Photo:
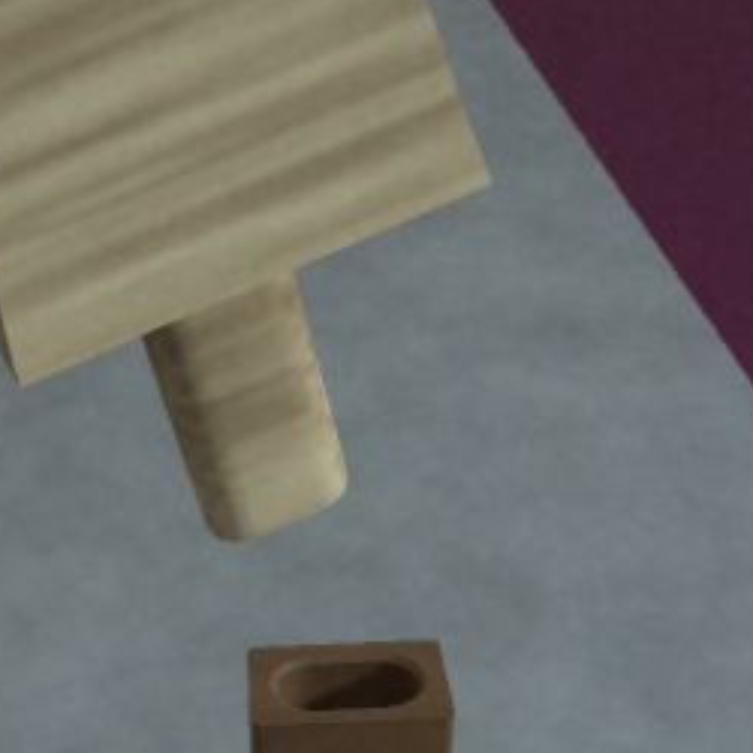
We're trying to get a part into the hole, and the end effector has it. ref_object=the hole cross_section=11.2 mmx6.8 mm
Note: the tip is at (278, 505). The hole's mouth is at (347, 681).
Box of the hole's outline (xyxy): [276, 656, 419, 706]
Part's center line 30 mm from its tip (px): (145, 70)
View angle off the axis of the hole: 57°
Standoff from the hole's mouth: 15.2 mm
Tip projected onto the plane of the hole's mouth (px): (280, 684)
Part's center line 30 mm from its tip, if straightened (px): (270, 43)
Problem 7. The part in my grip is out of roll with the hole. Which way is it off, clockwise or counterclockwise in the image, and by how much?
Counterclockwise, by 16°.
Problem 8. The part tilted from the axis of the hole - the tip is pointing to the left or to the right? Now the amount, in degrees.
Right, 14°
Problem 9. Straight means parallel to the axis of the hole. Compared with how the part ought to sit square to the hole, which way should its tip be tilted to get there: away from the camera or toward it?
Toward it
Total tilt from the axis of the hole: 15°
